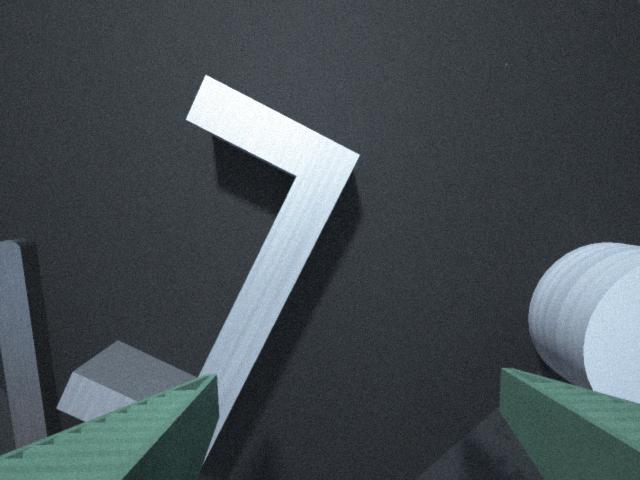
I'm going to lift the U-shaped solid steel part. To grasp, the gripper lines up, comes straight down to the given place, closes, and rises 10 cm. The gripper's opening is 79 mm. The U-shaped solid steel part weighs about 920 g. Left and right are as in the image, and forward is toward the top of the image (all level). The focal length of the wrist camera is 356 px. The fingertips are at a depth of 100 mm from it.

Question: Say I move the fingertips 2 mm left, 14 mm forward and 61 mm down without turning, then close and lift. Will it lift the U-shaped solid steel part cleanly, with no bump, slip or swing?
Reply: No.

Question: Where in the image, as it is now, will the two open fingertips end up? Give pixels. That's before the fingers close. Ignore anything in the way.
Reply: (250, 291) and (427, 287)

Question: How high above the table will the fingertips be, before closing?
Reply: 6 mm

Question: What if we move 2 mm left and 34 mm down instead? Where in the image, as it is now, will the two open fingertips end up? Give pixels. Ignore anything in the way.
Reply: (238, 345) and (449, 341)

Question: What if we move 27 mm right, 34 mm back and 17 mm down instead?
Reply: (315, 462) and (549, 457)

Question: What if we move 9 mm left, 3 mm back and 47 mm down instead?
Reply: (228, 340) and (419, 336)

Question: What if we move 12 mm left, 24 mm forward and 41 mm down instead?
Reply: (214, 279) and (418, 275)

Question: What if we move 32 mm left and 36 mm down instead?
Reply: (160, 344) and (367, 339)

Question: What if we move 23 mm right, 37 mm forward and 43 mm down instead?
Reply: (306, 244) and (509, 240)

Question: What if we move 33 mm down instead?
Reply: (243, 347) and (455, 342)
